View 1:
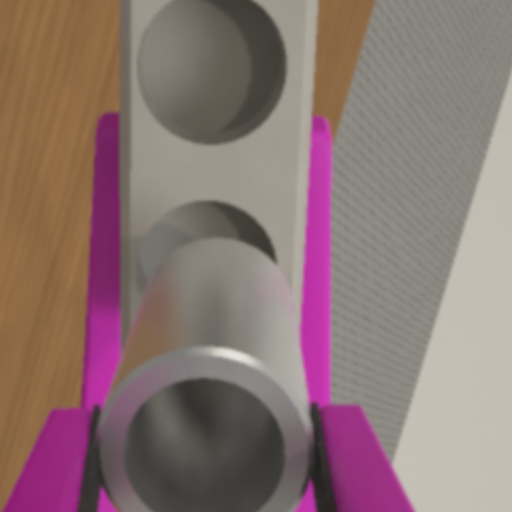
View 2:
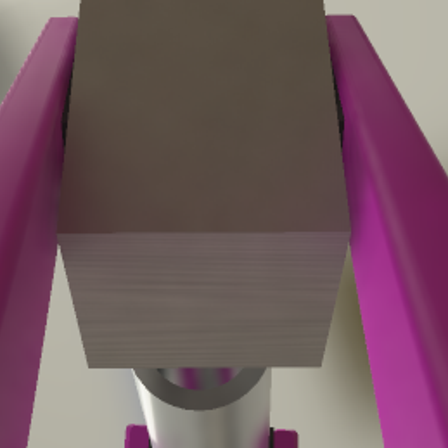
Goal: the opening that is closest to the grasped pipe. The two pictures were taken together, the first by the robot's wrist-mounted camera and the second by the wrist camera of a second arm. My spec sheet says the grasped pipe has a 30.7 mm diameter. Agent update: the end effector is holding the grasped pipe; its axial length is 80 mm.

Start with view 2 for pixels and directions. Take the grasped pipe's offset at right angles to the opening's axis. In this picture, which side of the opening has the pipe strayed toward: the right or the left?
It has strayed toward the left.
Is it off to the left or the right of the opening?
left
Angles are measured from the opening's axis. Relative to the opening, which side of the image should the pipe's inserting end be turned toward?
Right
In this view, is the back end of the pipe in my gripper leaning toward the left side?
No
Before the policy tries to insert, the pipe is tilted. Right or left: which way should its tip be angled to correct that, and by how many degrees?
Right, 2 degrees
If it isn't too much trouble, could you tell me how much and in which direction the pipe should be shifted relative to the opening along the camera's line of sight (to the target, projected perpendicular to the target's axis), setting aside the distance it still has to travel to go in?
3 mm away from the camera
